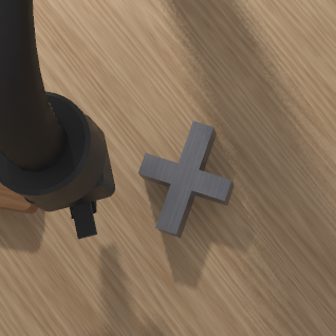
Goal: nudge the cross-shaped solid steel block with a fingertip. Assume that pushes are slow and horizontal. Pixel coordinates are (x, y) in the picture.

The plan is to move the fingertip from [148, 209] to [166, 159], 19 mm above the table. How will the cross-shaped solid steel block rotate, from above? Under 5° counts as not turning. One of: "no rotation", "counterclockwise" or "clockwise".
clockwise
